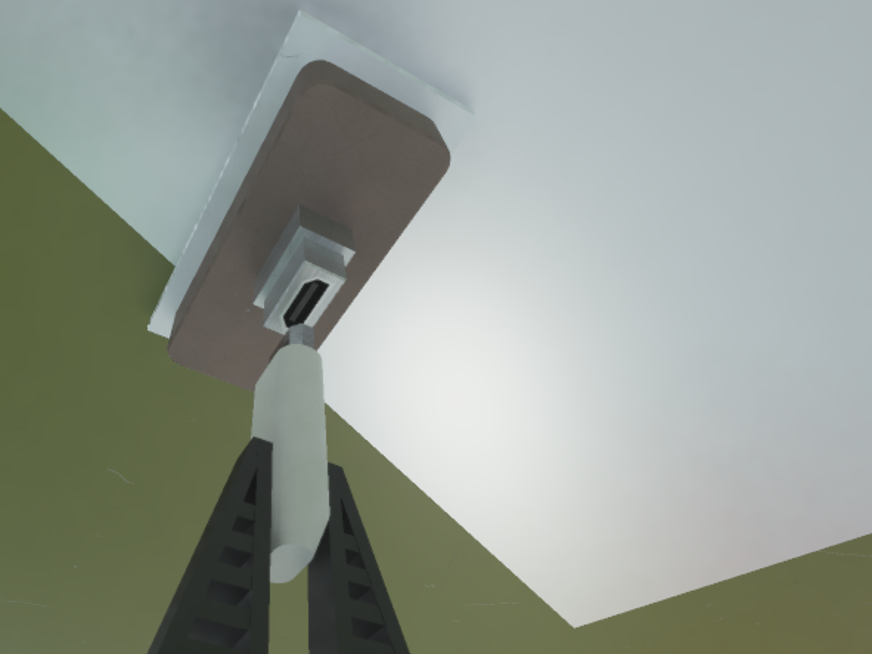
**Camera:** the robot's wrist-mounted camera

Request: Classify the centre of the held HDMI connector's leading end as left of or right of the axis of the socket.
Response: left

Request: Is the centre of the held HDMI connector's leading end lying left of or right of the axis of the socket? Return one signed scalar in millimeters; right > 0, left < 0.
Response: -3.3

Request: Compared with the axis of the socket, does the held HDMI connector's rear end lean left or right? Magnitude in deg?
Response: 1 deg left

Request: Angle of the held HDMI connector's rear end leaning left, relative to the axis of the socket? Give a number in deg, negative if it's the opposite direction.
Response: +1

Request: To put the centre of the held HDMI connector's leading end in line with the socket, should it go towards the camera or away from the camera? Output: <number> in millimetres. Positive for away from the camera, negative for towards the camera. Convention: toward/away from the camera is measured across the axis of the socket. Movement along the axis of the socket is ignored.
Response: -6.3

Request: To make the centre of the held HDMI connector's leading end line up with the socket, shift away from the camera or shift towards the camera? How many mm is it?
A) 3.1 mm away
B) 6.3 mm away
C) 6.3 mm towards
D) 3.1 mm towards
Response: C

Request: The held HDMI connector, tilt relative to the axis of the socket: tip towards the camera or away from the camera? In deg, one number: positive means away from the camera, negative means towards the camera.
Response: +1
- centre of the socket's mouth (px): [303, 304]
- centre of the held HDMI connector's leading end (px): [288, 345]
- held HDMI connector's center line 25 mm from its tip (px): [287, 433]
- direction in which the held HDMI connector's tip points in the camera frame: [0.01, -0.60, 0.80]
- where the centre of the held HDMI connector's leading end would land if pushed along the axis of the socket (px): [288, 327]
